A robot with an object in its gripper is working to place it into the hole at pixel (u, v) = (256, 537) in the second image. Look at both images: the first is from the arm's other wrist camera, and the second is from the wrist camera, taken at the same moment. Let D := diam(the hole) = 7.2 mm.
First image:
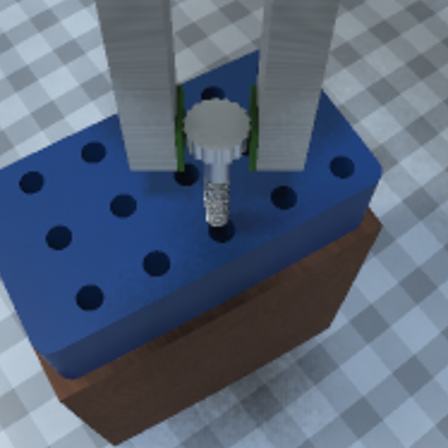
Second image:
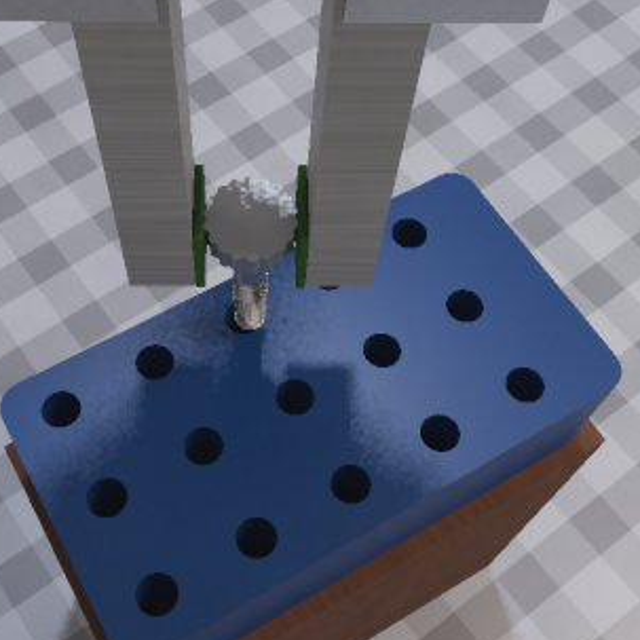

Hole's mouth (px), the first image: (213, 96)
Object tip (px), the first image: (217, 216)
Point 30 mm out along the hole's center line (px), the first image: (212, 28)
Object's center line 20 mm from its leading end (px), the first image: (217, 173)
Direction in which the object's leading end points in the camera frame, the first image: [0.00, 0.54, 0.84]
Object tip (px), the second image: (249, 316)
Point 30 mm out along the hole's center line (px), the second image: (257, 483)
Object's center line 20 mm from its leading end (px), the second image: (250, 270)
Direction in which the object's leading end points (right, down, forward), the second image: [-0.01, 0.38, 0.92]
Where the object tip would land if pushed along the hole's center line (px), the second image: (249, 325)
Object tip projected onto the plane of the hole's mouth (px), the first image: (217, 223)
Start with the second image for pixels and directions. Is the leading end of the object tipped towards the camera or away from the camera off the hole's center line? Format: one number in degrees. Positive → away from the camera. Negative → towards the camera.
5.0
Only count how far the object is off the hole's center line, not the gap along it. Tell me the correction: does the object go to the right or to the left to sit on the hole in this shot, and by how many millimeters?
To the right, 1.5 millimeters
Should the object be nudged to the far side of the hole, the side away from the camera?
No
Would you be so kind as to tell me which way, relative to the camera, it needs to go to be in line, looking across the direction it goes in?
Toward the camera
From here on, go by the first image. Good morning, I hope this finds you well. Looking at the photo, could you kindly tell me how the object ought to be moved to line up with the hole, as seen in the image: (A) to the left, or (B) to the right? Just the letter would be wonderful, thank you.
A
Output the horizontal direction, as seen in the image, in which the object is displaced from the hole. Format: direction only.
right
